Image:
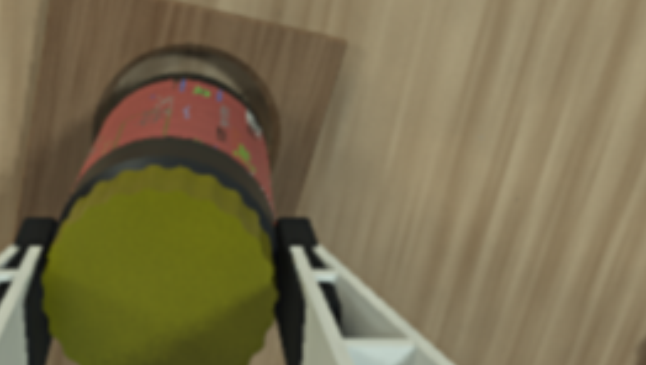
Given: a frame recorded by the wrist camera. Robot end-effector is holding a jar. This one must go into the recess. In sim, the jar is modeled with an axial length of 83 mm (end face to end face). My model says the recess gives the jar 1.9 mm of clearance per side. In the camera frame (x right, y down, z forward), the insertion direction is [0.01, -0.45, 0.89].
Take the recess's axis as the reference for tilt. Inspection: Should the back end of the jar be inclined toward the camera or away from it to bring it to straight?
The back end should be inclined 2° away from the camera.
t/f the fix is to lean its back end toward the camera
false
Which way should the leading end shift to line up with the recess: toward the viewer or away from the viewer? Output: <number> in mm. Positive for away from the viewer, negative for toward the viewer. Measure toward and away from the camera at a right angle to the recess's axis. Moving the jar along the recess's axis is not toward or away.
0.1
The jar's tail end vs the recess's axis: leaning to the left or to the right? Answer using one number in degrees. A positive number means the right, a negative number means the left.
-3
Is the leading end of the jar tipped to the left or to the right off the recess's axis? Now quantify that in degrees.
3° right
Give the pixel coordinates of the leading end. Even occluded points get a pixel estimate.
(182, 153)
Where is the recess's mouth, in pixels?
(186, 138)
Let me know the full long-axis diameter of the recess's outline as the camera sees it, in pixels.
173
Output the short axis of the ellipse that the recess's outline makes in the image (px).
165
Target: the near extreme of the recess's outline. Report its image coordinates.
(186, 51)
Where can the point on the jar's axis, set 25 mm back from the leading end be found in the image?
(177, 186)
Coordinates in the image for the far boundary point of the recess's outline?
(186, 218)
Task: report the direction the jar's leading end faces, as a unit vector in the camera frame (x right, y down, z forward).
[0.06, -0.42, 0.91]
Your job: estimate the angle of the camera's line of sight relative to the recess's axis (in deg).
18
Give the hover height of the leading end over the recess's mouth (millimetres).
12.0
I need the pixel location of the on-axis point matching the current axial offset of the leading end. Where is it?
(186, 154)
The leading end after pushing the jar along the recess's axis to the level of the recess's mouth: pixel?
(183, 138)
